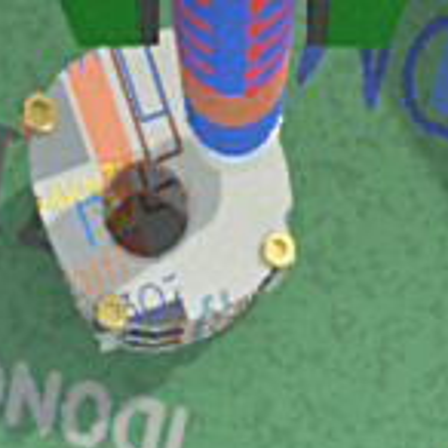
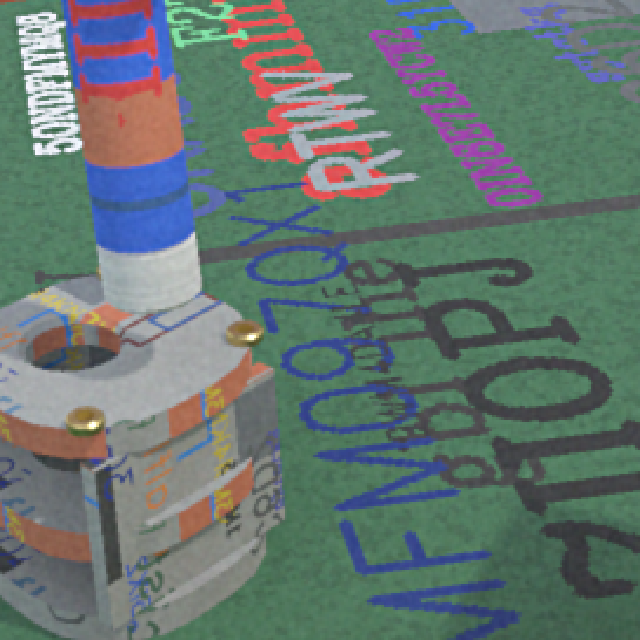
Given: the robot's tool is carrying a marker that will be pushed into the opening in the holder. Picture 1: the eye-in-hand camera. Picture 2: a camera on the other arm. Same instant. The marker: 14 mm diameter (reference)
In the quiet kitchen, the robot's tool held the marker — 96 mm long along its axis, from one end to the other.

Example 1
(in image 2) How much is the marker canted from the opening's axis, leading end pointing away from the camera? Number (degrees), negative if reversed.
-6
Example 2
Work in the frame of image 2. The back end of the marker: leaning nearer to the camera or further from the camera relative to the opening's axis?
Further
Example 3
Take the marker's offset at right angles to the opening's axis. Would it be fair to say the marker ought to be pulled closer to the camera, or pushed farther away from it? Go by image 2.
pushed
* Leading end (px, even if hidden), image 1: [233, 124]
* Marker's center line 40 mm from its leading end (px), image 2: [117, 28]
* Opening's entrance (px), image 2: [72, 342]
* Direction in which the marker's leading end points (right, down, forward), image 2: [0.14, 0.96, 0.22]
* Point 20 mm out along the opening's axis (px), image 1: [147, 171]
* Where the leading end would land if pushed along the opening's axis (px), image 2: [160, 368]
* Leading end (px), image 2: [153, 296]
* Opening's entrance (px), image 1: [145, 207]
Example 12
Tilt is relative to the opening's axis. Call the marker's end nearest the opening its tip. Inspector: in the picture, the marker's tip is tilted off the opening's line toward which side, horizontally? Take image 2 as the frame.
Right
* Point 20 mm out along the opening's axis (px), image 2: [58, 223]
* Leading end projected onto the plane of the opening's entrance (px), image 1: [225, 149]
